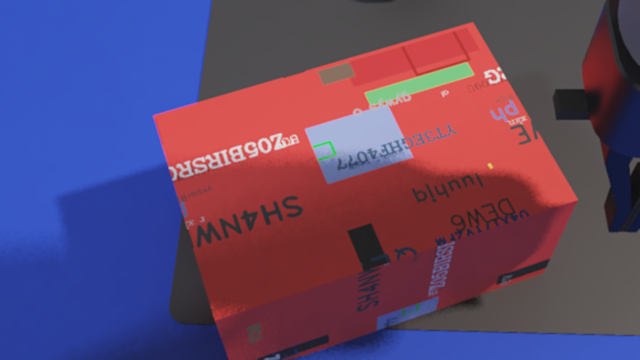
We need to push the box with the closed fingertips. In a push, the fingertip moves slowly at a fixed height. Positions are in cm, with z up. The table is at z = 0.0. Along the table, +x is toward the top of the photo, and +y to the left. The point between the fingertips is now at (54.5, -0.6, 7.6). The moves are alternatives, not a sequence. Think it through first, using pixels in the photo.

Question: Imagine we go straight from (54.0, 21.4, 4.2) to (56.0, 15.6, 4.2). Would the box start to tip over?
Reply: Center of mass: (356, 197)
Path: (135, 268) to (258, 228)
The push is 4.2 cm up, and the edge of the base is 8.3 cm past the center of mass.
Tipping takes table friction over about 2.0, and most tables have less.
Answer: No

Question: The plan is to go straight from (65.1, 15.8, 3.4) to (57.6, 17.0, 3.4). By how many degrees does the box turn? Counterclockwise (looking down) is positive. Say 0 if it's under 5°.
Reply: Center of mass: (356, 197)
Path: (263, 89) to (233, 208)
Looking along the push, its line passes 6.1 cm right of the center of mass.
Pushing on the right turns it counterclockwise.
Answer: 27
